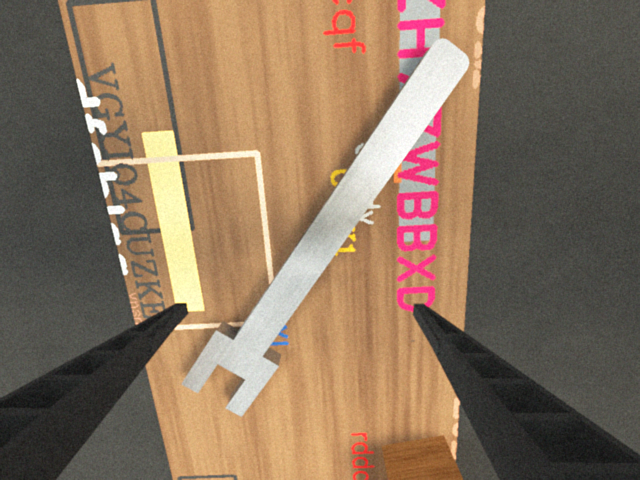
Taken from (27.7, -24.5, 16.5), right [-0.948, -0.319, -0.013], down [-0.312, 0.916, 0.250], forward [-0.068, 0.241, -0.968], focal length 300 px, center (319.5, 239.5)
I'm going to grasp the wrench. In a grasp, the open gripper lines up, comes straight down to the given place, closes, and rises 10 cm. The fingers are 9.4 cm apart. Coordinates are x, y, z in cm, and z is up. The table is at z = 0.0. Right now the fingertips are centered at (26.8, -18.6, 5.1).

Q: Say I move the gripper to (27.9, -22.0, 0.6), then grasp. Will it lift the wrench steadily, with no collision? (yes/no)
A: no
